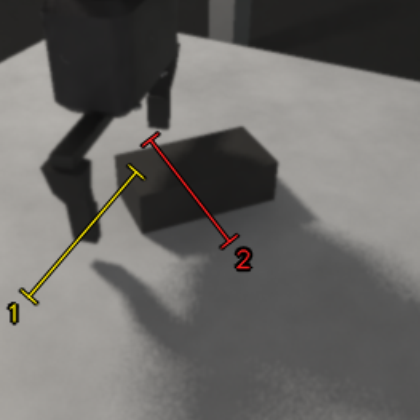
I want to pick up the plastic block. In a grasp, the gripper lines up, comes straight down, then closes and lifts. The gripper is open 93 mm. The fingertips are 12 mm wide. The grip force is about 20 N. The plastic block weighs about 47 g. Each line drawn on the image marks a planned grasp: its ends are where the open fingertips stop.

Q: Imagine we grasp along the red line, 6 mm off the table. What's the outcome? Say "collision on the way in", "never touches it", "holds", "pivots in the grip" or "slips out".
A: holds
